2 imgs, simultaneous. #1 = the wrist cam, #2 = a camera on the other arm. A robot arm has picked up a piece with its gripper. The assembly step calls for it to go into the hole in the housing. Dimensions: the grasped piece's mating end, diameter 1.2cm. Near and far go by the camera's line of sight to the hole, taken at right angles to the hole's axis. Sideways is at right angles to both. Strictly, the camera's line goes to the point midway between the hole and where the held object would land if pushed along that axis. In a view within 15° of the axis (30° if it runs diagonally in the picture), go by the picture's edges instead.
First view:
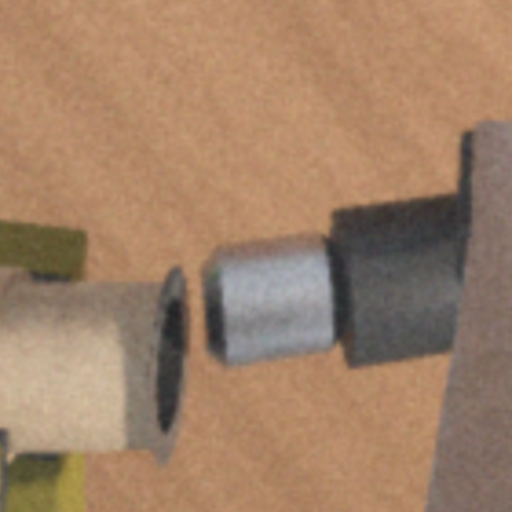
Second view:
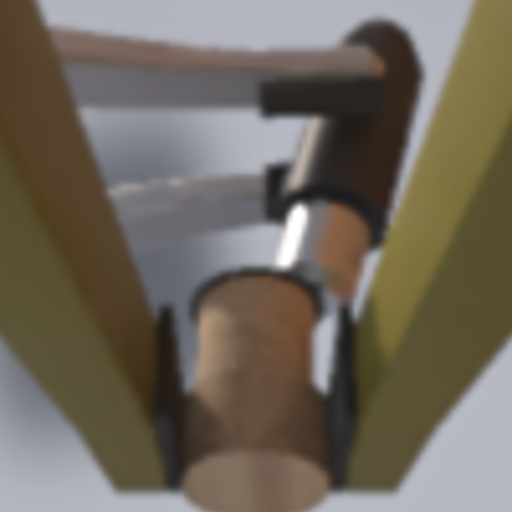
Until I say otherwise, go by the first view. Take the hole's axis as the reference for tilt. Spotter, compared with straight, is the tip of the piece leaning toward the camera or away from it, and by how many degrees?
Toward the camera, 12°
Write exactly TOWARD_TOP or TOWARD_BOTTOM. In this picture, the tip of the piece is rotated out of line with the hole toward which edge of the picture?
TOWARD_BOTTOM
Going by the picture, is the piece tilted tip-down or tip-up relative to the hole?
tip-down
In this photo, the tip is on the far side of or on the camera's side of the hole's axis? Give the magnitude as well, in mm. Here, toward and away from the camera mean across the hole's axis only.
5.0 mm to the far side
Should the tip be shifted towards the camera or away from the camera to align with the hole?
Towards
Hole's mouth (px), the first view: (170, 363)
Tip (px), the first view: (203, 309)
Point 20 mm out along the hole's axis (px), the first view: (379, 359)
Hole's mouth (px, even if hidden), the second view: (257, 310)
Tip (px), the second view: (309, 300)
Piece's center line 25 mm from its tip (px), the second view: (347, 167)
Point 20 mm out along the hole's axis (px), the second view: (257, 199)
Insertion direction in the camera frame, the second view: [-0.01, 0.86, -0.50]
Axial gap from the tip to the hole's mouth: 1.9 mm
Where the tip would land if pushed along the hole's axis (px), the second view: (309, 311)
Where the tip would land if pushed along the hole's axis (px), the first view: (184, 309)
